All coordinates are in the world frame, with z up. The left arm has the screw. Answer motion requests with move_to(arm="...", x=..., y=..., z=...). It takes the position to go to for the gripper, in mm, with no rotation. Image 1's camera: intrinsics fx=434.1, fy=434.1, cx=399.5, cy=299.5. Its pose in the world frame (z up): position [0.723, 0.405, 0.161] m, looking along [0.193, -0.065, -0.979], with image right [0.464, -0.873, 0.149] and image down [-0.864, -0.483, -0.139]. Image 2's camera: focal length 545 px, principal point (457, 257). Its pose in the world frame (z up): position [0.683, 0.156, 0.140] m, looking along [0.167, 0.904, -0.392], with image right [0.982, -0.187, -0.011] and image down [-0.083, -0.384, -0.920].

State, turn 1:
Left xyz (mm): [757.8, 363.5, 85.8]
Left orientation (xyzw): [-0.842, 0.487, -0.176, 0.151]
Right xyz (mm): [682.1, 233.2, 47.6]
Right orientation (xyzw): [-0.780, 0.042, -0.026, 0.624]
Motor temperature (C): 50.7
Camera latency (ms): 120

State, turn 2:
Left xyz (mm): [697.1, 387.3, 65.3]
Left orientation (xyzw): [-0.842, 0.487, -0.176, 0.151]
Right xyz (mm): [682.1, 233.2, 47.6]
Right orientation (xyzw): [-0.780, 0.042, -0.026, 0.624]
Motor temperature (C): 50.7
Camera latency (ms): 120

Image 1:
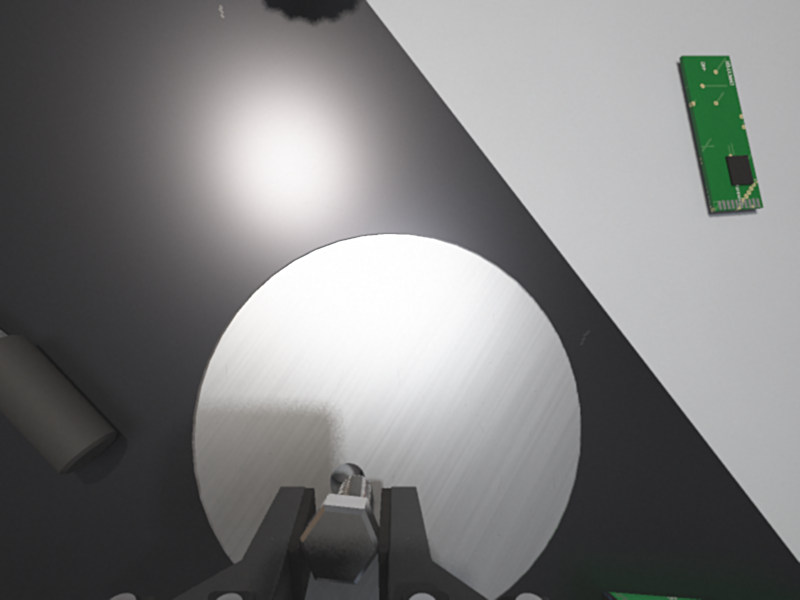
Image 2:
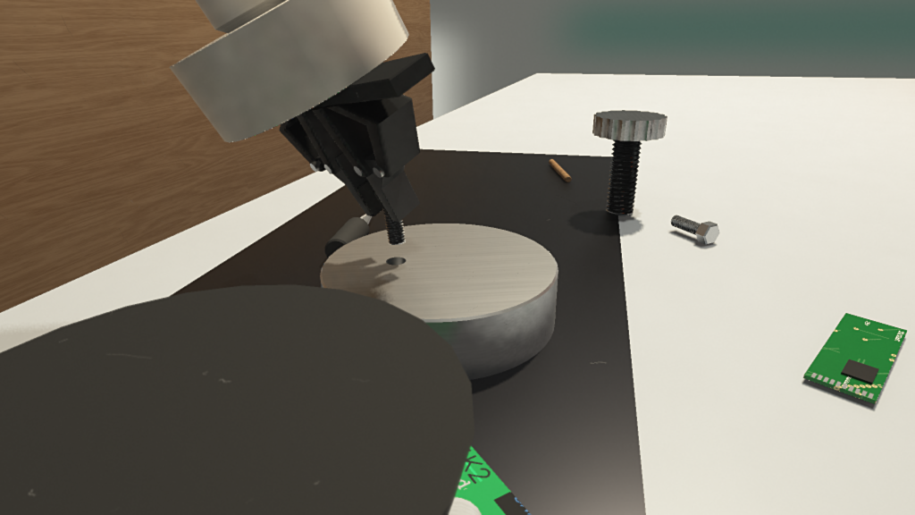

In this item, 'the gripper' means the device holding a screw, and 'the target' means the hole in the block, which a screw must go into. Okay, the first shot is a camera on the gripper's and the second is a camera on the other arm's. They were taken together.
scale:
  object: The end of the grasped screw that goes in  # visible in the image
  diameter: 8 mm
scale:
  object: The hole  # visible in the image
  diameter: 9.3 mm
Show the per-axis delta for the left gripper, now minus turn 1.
[-60.7, 23.8, -20.5]

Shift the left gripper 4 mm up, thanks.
move_to(arm="left", x=697.1, y=387.3, z=69.3)

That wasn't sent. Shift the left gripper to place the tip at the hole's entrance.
move_to(arm="left", x=696.1, y=388.8, z=55.8)
